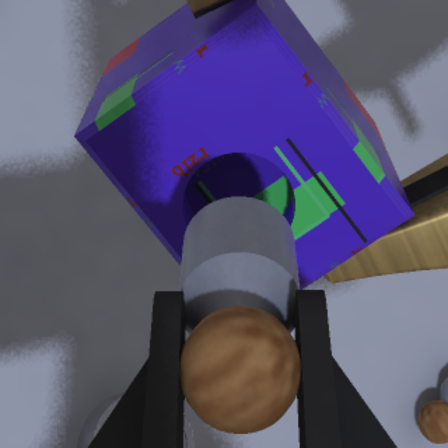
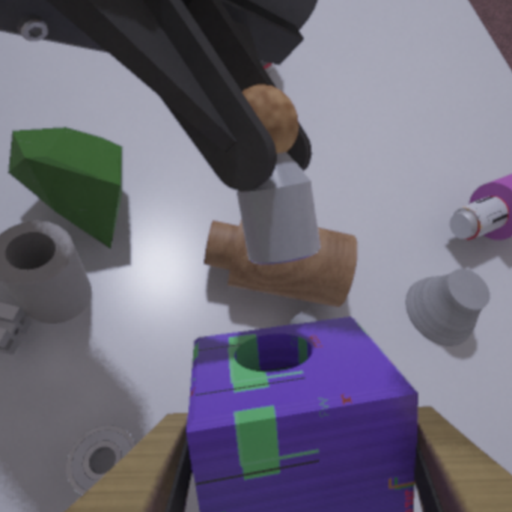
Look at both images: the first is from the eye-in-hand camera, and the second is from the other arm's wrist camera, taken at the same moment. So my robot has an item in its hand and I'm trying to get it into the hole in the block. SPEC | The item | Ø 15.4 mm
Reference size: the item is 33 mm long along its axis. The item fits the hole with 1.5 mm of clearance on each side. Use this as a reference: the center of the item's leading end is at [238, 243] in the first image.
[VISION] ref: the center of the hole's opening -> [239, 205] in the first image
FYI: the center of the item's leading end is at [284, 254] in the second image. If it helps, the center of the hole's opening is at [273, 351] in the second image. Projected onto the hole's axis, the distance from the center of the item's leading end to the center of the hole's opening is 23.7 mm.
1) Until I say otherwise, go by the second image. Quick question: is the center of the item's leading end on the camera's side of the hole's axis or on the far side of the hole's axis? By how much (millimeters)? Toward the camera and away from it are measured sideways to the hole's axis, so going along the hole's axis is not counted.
camera's side, 2.1 mm
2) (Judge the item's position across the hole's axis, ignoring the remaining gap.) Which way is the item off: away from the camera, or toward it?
toward
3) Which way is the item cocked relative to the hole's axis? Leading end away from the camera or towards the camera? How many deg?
towards, 3°
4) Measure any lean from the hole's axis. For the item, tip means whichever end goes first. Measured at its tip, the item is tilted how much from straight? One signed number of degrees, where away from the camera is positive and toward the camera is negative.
-3°
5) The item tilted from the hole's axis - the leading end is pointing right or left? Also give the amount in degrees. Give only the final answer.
right, 5°
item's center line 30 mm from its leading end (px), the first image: [240, 390]
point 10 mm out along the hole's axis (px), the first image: [239, 232]
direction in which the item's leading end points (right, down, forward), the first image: [0.00, -0.34, 0.94]
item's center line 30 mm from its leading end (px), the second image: [260, 104]
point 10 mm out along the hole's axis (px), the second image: [270, 311]
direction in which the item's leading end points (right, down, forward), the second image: [0.16, 0.95, 0.25]
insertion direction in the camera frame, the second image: [0.06, 0.95, 0.30]
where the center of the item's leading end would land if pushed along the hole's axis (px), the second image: [291, 354]
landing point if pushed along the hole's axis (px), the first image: [238, 179]
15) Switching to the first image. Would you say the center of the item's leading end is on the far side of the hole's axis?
no
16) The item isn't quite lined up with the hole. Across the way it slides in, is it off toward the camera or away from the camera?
toward
